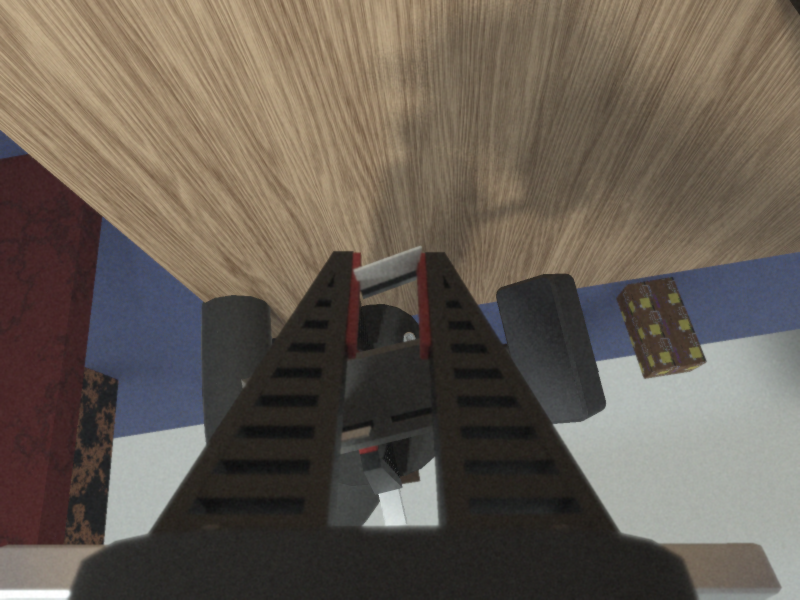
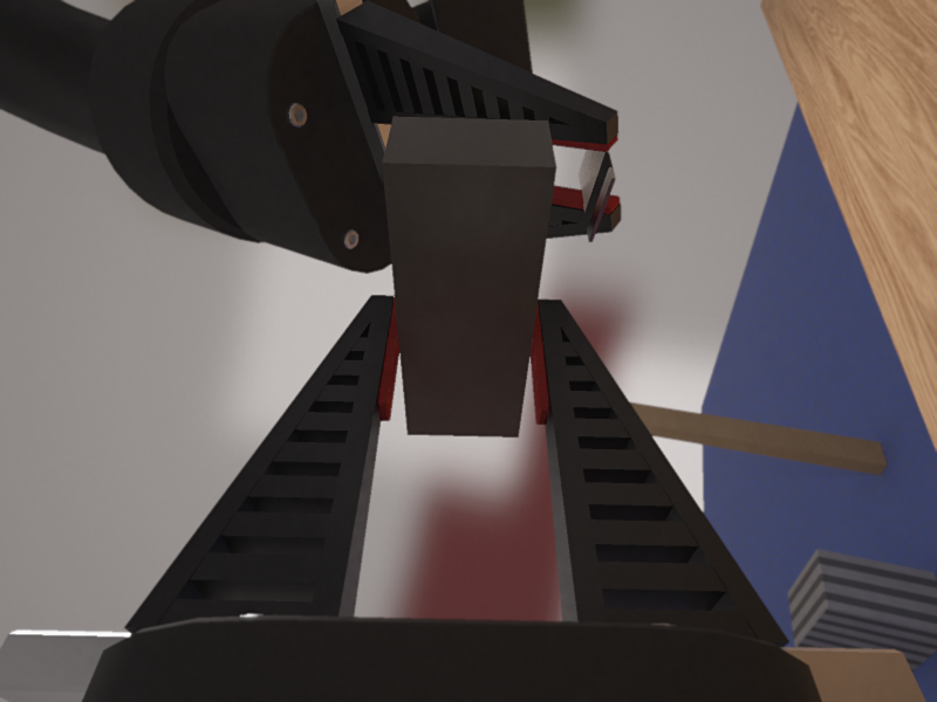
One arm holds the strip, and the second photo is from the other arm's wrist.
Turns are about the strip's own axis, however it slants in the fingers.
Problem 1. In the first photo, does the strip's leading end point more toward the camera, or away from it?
Away

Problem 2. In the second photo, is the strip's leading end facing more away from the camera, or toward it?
Toward

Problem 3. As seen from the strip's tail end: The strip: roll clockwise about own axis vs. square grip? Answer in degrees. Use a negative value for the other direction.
-21

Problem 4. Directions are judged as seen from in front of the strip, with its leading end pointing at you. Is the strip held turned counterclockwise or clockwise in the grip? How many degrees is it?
Clockwise, 21°

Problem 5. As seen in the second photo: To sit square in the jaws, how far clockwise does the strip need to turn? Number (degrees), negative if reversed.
-21
